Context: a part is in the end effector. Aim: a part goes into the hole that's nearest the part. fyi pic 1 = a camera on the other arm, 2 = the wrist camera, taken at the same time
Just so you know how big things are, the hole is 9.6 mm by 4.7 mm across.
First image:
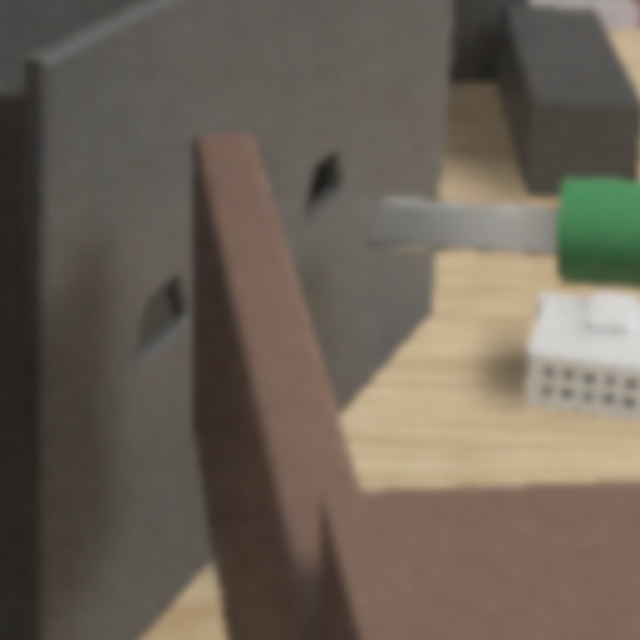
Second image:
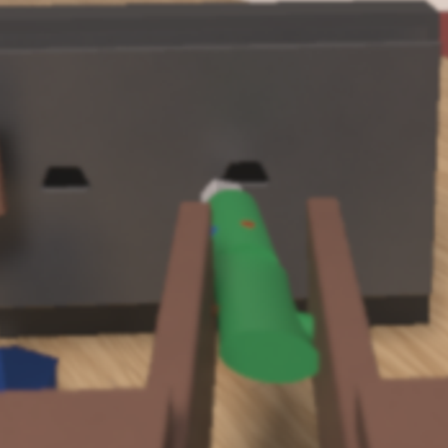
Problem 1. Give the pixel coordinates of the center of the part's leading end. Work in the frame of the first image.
(380, 221)

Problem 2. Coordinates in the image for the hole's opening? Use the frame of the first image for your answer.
(324, 184)

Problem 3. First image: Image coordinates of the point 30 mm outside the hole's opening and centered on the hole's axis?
(638, 236)

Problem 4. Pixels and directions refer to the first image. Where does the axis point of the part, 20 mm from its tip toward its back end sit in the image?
(598, 233)

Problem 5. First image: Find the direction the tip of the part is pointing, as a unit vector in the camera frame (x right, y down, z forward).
[-0.94, -0.04, 0.35]

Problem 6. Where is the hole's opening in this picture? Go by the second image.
(245, 173)

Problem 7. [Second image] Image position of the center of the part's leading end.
(224, 191)

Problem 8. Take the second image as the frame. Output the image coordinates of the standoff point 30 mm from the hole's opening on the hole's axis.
(244, 226)

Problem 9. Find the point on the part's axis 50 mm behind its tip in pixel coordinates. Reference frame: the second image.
(246, 272)

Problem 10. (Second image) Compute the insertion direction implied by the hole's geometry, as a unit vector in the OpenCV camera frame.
[-0.05, -0.34, 0.94]

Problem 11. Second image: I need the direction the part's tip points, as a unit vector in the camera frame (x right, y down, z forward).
[-0.14, -0.25, 0.96]

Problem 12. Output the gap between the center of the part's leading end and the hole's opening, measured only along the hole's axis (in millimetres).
7.1 mm

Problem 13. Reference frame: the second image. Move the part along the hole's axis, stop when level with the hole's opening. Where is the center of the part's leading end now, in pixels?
(225, 180)

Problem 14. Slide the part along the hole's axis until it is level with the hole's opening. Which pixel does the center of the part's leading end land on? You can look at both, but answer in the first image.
(309, 209)

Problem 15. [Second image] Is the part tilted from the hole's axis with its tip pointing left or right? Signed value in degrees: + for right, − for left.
-5

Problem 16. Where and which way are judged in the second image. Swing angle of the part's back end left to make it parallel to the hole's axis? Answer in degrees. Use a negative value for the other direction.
+5

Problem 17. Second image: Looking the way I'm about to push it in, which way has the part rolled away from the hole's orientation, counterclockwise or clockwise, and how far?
Clockwise, 15°.

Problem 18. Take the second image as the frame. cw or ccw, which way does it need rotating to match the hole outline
ccw

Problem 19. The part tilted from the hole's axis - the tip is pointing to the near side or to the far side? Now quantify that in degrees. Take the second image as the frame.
far side, 5°

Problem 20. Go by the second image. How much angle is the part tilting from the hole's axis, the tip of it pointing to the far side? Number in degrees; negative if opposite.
+5

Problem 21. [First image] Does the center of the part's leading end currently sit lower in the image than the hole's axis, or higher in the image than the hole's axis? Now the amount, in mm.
lower, 2.6 mm

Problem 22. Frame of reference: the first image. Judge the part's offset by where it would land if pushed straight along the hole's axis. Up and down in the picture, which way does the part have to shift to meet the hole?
Up
